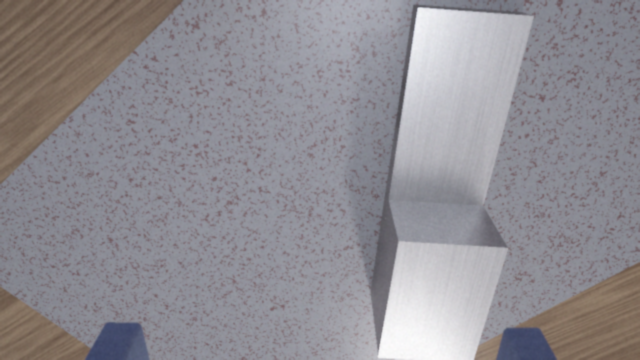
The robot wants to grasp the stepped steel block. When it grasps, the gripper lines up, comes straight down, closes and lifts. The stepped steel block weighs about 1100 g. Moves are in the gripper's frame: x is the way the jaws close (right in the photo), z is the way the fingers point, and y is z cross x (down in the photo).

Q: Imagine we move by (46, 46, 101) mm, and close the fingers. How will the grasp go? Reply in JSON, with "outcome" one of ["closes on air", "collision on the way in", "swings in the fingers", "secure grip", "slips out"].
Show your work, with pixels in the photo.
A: Open fingertips: (358, 240) and (506, 242)
Their height above the table: 23 mm
Way in: clear.
The fingers overlap it by 18 mm from their tips.
Width at the pads: 41 mm
Once gripped, the pads press on it head-on.
Weight: about 1100 g
Center of mass: (433, 237), 2 mm horizontally from the middle of where it's gripped
The pads can hold that.
Answer: {"outcome": "secure grip"}

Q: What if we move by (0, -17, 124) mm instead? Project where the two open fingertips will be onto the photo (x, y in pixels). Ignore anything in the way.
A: (247, 77) and (402, 78)

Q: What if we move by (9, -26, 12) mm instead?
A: (199, 192) and (551, 196)

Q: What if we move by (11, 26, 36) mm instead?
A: (247, 317) and (473, 320)
